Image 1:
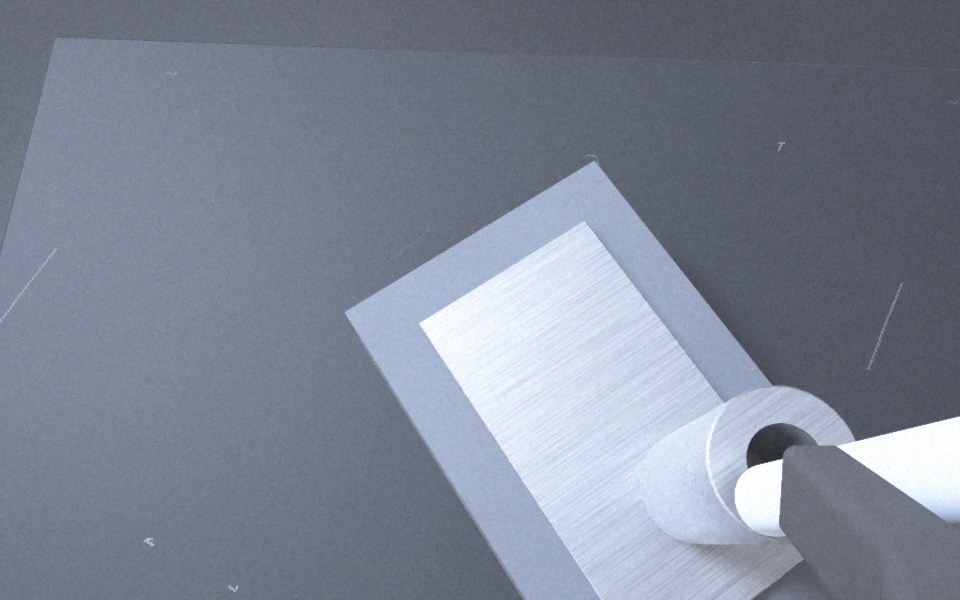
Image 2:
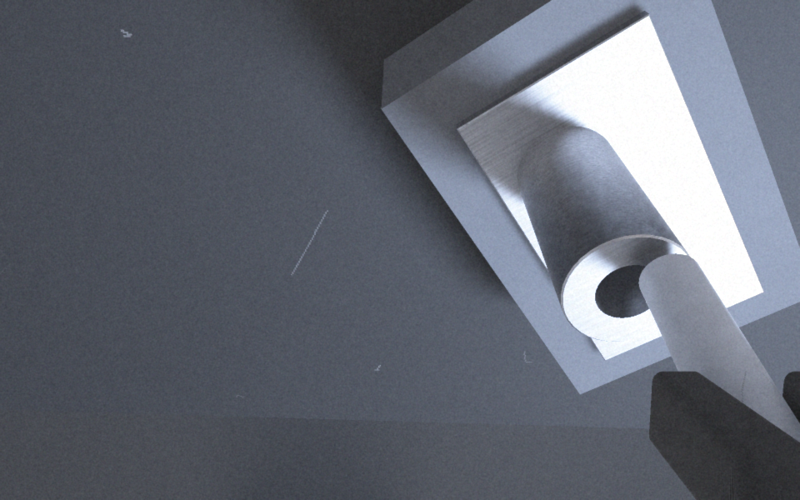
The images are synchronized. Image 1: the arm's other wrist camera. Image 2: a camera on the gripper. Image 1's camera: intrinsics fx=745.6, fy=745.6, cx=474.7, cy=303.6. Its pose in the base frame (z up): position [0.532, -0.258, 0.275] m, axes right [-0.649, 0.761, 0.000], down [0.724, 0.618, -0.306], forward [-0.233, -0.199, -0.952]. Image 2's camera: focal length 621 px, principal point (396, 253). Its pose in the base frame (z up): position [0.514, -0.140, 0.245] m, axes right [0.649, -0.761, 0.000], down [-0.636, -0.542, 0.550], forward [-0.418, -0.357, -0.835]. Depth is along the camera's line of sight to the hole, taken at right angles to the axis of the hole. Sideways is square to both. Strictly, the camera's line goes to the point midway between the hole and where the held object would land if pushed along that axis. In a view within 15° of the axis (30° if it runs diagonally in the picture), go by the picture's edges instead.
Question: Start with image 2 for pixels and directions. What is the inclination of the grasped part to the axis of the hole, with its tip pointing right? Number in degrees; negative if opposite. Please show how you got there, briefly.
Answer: Tip at (669, 278)
20 mm back along its center line: (708, 348)
If it were straight, that would be at (714, 349)
The difference has a component of 5.3 px left
At about 6.47 px/mm, that's 5.3 / 6.47 = 0.8 mm
Its tail end leans asin(0.8 / 20) = 2° that way, so its tip points right
So: 2
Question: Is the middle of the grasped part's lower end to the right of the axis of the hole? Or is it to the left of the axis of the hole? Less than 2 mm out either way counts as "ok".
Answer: Right
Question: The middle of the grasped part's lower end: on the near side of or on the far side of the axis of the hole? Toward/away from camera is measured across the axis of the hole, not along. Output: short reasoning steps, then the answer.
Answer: Image 2: tip at (669, 278), hole at (628, 292)
Image 1: tip at (769, 499), hole at (785, 462)
Let g be the gap along the axis, d the offset away from image 2's camera, and s the offset to the right in image 2
s ≈ 8.1 mm
In image 2 it looks 0.8 mm out along the axis: 0.66 g + 0.75 d - 0.03 s = 0.8
In image 1 it looks 5.1 mm across the axis (down is positive): -0.94 d + 0.35 s = 5.1
Solving: g = 4.3 mm, d = -2.4 mm
So: Near side
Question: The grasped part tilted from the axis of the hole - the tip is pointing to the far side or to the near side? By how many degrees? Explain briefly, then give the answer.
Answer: If it were straight, the grasped part would be seen about 42° from end-on
It's seen about 40° from end-on
Its tail end leans 42 - 40 = 2° to the near side, so its tip points to the far side
So: Far side, 2°
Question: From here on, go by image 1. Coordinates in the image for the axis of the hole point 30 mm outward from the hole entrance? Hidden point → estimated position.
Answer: (873, 438)
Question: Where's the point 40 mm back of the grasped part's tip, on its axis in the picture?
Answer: (918, 480)
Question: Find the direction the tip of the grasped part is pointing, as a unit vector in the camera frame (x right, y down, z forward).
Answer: [-0.05, 0.30, 0.95]
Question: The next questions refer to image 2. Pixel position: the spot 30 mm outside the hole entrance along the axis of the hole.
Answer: (685, 402)
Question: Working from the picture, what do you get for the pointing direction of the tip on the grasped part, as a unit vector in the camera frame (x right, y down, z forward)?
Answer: [0.05, -0.55, 0.83]
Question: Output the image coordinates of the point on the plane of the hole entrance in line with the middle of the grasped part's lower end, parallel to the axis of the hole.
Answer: (661, 265)
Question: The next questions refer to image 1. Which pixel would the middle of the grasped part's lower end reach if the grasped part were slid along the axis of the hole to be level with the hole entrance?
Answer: (759, 501)
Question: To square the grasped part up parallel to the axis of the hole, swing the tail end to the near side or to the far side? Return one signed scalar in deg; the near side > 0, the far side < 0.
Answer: 3
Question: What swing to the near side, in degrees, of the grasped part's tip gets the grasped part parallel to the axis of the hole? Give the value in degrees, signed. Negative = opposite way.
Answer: -3
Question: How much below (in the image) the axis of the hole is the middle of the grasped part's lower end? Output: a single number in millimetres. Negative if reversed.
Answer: 5.4
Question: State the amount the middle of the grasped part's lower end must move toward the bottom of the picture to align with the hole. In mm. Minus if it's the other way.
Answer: -5.4
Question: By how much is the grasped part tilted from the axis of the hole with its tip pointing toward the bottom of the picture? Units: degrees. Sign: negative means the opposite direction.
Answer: -1
